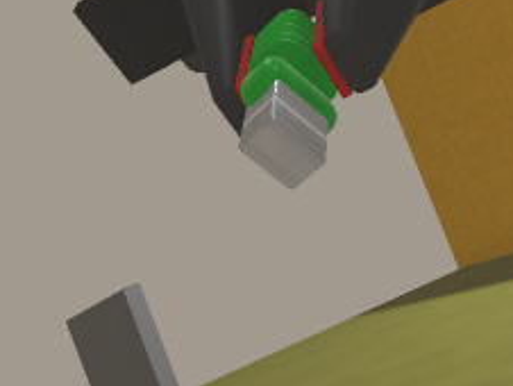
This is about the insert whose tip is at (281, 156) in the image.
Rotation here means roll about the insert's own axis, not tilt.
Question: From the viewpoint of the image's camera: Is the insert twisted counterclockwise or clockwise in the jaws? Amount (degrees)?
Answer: 17 degrees counterclockwise
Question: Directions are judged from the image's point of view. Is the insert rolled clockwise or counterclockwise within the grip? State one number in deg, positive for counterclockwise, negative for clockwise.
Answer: +17
